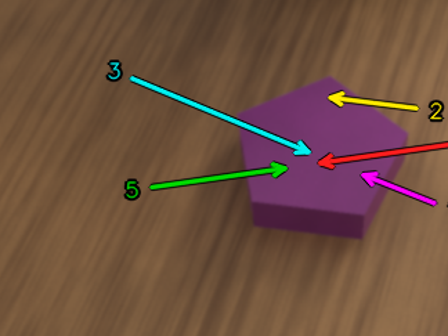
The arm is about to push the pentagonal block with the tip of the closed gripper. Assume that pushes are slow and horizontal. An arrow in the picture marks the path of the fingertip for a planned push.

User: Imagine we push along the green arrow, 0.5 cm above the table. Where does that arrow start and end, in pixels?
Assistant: From (151, 187) to (284, 168)

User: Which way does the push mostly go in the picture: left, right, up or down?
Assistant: right

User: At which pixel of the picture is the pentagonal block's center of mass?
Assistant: (318, 159)

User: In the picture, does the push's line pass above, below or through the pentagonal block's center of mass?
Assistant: Through it

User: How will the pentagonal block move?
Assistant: It slides along with almost no turn.
